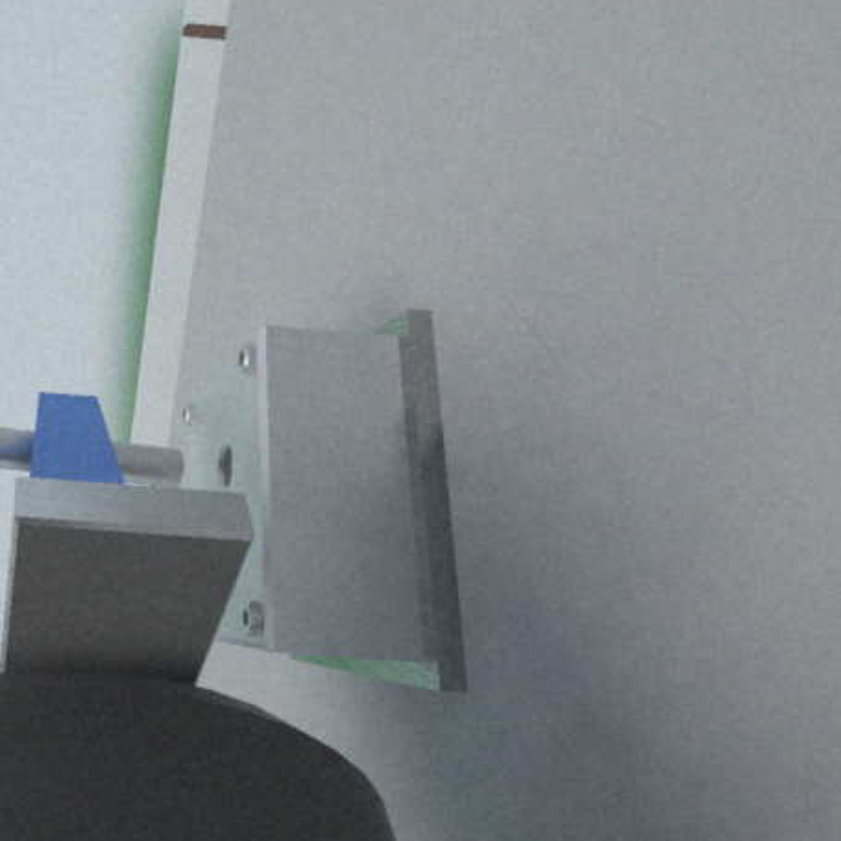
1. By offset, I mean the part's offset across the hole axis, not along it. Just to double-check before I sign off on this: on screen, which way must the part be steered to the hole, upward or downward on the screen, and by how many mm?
Upward, 1 mm

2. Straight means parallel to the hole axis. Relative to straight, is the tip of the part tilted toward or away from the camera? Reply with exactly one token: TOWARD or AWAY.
AWAY

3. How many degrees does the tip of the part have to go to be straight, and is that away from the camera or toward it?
9°, toward the camera

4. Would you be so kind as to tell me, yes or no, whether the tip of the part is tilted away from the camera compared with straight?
Yes

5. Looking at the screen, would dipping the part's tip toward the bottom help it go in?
No
